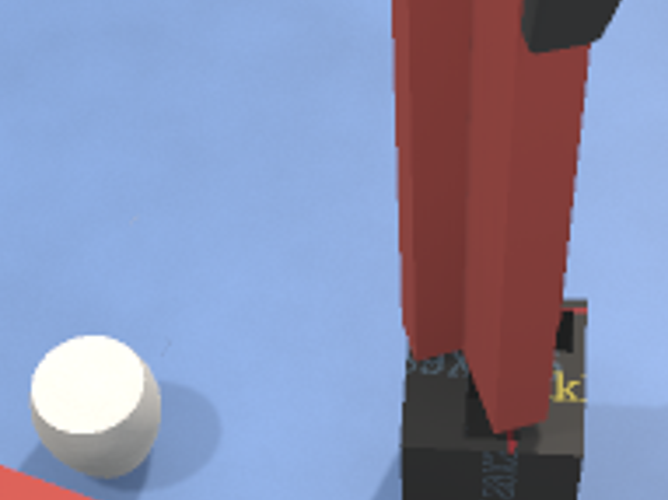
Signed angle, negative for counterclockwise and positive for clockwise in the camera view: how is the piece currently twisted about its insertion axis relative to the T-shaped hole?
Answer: -20°
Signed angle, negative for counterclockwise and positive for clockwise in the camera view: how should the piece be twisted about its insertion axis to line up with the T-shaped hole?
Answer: 20°
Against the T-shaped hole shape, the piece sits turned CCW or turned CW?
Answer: CCW
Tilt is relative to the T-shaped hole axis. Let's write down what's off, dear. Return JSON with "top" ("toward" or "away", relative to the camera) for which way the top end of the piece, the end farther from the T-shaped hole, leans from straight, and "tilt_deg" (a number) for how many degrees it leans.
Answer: {"top": "away", "tilt_deg": 3}
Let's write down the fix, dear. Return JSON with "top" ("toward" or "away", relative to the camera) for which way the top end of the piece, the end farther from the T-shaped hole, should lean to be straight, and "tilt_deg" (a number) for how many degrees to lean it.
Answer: {"top": "toward", "tilt_deg": 3}
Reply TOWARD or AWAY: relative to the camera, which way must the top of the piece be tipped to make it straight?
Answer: TOWARD
